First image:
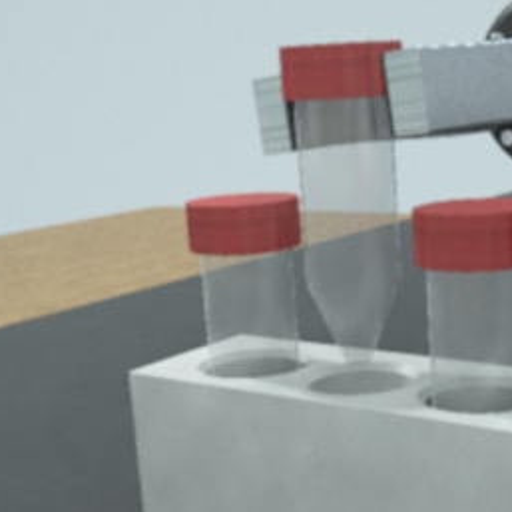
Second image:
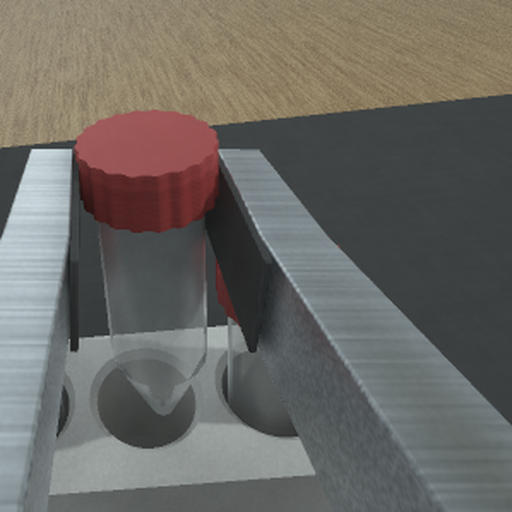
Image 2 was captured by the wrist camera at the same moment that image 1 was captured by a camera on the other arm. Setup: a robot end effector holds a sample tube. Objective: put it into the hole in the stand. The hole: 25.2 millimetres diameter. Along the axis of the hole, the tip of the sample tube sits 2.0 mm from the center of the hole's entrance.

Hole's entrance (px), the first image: (361, 377)
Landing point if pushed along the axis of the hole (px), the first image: (358, 370)
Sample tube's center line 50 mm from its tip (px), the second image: (151, 238)
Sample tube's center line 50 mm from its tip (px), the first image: (346, 149)
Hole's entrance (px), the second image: (145, 394)
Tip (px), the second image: (162, 404)
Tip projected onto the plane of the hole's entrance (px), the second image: (163, 410)
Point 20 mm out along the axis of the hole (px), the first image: (356, 293)
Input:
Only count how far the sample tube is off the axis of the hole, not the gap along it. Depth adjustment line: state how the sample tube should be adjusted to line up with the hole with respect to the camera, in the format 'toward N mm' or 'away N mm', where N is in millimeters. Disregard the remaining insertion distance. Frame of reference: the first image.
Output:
toward 6.0 mm
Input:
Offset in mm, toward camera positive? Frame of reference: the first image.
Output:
-6.0 mm
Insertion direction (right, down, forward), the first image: [0.05, 0.97, 0.24]
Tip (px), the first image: (358, 362)
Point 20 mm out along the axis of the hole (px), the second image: (140, 336)
